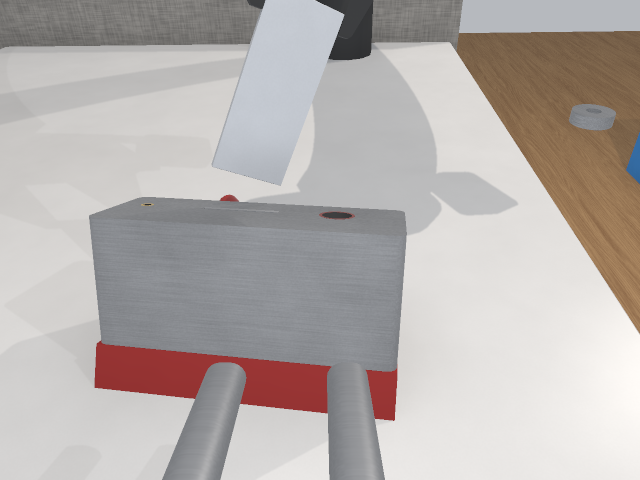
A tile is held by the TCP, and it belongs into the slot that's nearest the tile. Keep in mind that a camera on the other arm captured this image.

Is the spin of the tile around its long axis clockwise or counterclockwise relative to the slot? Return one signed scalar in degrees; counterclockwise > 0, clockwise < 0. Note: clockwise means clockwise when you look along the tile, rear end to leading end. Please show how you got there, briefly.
Across its leading end, its midline runs from x=211, y=165 to x=279, y=184
Matched to the slot, that would run from x=213, y=161 to x=280, y=189
So it's rolled about 30° counterclockwise
Answer: 30
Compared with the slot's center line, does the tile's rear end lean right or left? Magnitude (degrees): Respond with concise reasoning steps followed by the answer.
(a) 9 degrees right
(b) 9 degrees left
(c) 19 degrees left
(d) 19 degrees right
Leading end at x=246, y=175
50 mm back along its center line: x=283, y=71
If it were straight, that would be at x=245, y=63
The difference has a component of 37.1 px right
At about 2.28 px/mm, that's 37.1 / 2.28 = 16.3 mm
Its rear end leans asin(16.3 / 50) = 19° that way, so its leading end points left
Answer: d
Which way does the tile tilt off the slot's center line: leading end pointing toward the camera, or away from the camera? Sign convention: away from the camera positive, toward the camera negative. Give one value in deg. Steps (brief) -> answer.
If it were straight, the tile would be seen about 82° from end-on
It's seen about 75° from end-on
Its rear end leans 82 - 75 = 7° toward the camera, so its leading end points away from the camera
Answer: 7
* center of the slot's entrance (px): x=239, y=209
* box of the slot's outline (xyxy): [202, 207, 277, 212]
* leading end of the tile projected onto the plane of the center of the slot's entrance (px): x=247, y=205
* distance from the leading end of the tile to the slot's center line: 10.1 mm
